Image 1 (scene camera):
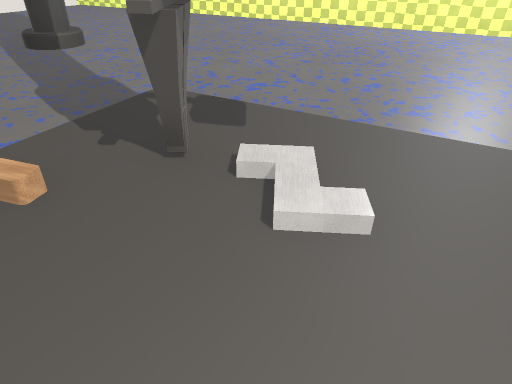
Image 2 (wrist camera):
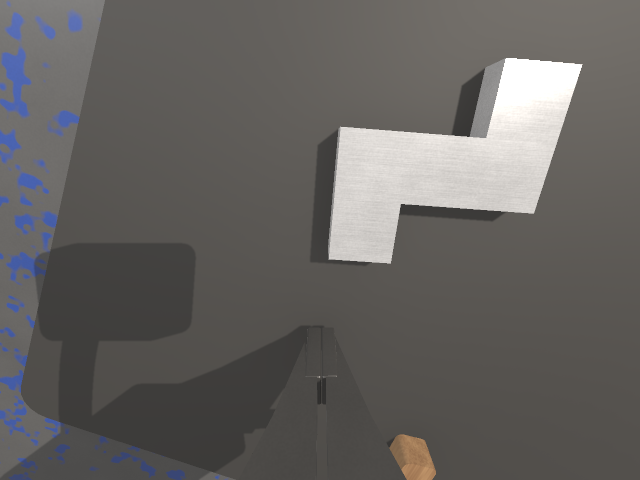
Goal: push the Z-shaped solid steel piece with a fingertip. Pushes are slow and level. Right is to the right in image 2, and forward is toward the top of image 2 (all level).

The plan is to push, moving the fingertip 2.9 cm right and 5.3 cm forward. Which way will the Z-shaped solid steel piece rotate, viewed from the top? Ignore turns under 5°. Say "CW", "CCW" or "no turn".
no turn
